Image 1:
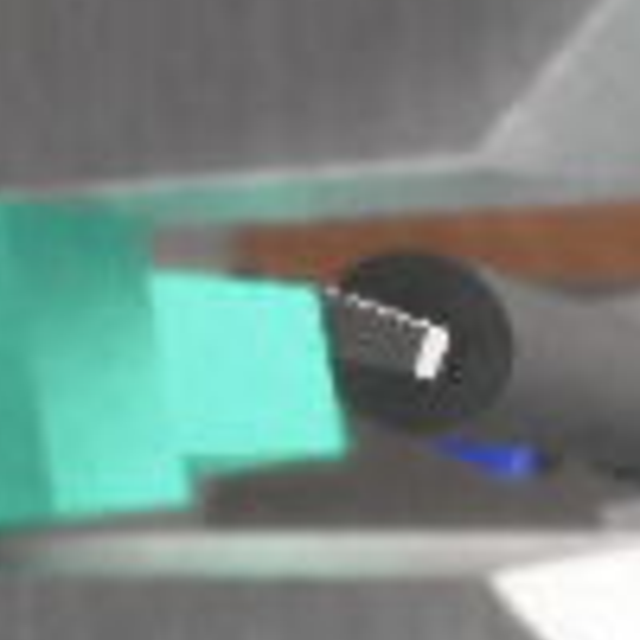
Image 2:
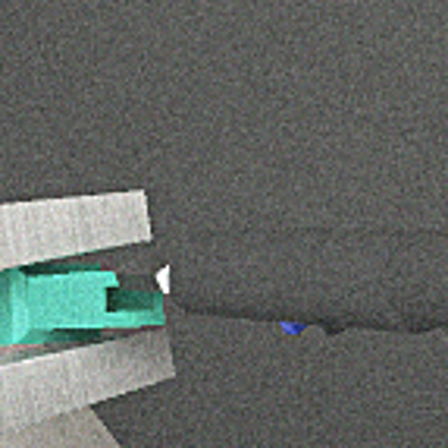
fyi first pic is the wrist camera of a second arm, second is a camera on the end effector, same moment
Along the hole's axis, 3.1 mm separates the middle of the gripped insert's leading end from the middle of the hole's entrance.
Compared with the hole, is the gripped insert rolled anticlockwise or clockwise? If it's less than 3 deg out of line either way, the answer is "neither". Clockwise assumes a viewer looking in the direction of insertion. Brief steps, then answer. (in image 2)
Across its leading end, its midline runs from [127, 262] to [133, 275]
Matched to the hole, that would run from [130, 261] to [130, 276]
So it's rolled about 30° anticlockwise
So: Anticlockwise
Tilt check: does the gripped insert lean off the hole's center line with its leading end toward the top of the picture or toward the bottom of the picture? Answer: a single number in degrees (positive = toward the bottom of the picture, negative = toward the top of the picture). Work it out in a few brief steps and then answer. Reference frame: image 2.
Leading end at [130, 268]
30 mm back along its center line: [309, 275]
If it were straight, that would be at [309, 252]
The difference has a component of 23.4 px toward the bottom of the picture
At about 12.65 px/mm, that's 23.4 / 12.65 = 1.8 mm
Its rear end leans asin(1.8 / 30) = 3° that way, so its leading end points toward the top of the picture
So: -3
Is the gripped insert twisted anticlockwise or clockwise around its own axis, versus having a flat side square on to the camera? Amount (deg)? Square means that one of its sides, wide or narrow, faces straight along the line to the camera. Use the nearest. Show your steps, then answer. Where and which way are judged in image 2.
Across its leading end, its midline runs from [127, 262] to [133, 275]
Square to the camera, that would run from [131, 261] to [130, 276]
So it's rolled about 33° anticlockwise
So: Anticlockwise, 33 deg
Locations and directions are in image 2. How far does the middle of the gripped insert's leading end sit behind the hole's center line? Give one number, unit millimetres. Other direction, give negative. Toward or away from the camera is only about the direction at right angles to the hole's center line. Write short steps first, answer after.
Image 2: leading end at [130, 268], hole at [128, 298]
Image 1: leading end at [272, 307], hole at [217, 392]
Let g be the gap along the axis, d the offset away from image 2's camera, and s the offset downward in image 2
s ≈ -2.8 mm
In image 2 it looks 0.4 mm out along the axis: 0.48 g + 0.88 d + 0.02 s = 0.4
In image 1 it looks 1.9 mm out along the axis: 0.4 g - 0.91 d + 0.14 s = 1.9
Solving: g = 3.1 mm, d = -1.2 mm
So: -1.2
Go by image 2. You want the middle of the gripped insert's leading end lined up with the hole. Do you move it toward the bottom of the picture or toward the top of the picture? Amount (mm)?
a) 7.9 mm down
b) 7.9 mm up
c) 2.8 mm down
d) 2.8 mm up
c
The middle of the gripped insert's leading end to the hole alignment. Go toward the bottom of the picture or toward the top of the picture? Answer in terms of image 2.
Down
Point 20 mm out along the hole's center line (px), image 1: [413, 395]
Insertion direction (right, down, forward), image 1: [-0.47, 0.06, -0.88]
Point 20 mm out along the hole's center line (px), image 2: [235, 292]
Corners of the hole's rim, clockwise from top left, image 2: [105, 286], [150, 285], [151, 310], [105, 311]
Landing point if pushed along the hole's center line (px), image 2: [116, 270]
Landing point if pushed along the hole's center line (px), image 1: [238, 304]
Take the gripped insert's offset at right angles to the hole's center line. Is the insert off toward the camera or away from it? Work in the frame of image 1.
toward
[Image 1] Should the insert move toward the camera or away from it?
away
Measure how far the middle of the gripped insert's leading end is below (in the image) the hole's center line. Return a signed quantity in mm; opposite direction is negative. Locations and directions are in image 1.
-3.0
